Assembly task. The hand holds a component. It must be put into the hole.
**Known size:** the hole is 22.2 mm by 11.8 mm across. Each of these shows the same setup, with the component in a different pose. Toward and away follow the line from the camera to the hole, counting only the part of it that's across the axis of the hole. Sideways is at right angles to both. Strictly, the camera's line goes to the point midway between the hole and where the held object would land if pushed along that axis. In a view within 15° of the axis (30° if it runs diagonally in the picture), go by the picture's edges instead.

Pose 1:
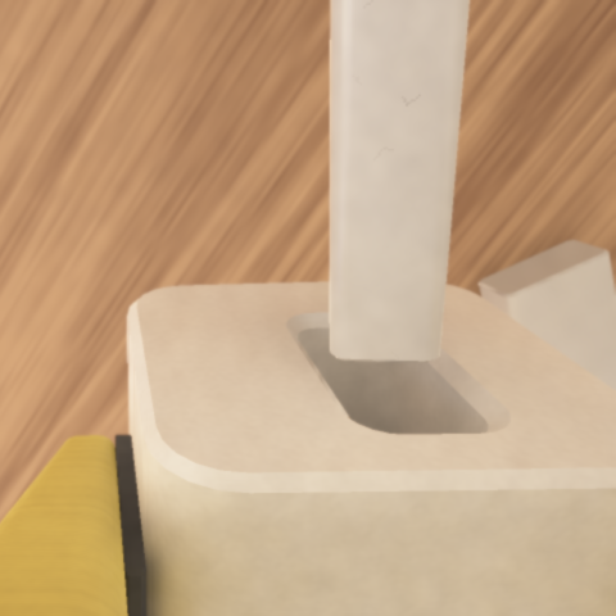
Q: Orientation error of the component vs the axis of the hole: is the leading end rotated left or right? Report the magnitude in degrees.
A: right, 6 degrees

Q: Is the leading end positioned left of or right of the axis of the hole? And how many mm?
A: left, 1 mm

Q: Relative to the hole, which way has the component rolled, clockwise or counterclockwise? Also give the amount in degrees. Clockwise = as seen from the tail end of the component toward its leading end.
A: clockwise, 18 degrees
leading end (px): [377, 316]
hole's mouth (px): [382, 362]

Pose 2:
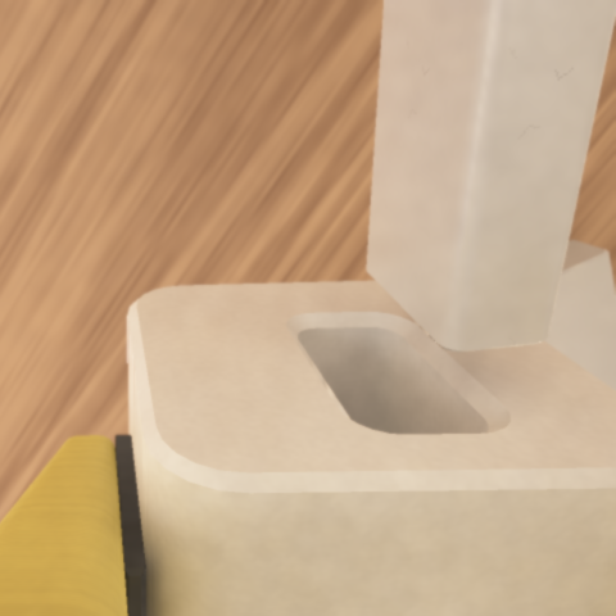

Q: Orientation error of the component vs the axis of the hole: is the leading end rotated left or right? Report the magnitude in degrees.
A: right, 4 degrees

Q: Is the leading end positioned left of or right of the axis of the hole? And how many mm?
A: right, 5 mm

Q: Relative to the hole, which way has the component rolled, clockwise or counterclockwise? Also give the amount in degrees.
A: 0 degrees
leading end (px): [445, 302]
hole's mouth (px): [382, 362]

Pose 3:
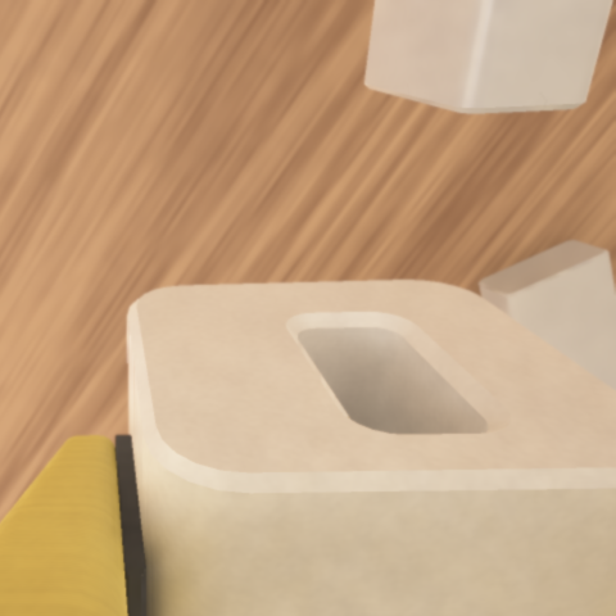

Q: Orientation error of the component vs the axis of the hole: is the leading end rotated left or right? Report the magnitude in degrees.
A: 0 degrees

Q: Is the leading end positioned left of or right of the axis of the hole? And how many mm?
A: right, 2 mm

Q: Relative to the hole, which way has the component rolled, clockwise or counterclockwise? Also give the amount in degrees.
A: 0 degrees
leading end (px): [457, 96]
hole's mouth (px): [382, 362]
